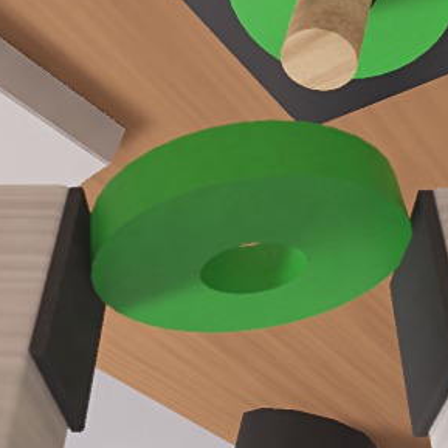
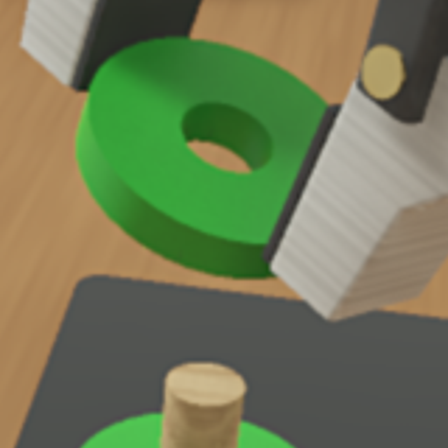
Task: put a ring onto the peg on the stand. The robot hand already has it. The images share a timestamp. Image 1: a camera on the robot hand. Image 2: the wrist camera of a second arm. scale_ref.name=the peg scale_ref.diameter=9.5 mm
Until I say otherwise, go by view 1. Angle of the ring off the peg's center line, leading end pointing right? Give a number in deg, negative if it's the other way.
-22
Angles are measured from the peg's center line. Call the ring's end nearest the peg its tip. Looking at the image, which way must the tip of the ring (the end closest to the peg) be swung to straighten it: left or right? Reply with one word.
right
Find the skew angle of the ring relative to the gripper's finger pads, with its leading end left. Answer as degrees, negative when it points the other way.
9
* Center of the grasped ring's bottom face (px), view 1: x=245, y=220
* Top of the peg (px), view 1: x=318, y=60
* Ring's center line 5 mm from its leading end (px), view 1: x=252, y=262
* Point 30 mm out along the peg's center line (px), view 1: x=263, y=266
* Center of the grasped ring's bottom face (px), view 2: x=210, y=176
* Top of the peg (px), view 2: x=205, y=383
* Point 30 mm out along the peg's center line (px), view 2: x=230, y=146
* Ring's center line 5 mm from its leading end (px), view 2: x=225, y=142
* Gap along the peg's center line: 25 mm
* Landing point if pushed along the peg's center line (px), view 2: x=191, y=372
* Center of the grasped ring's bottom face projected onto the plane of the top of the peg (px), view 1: x=294, y=54
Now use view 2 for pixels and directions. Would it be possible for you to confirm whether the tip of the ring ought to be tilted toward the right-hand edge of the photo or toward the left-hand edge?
It ought to be tilted toward the right-hand edge.
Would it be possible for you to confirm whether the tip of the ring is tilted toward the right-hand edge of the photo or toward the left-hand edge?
It is tilted toward the left-hand edge.
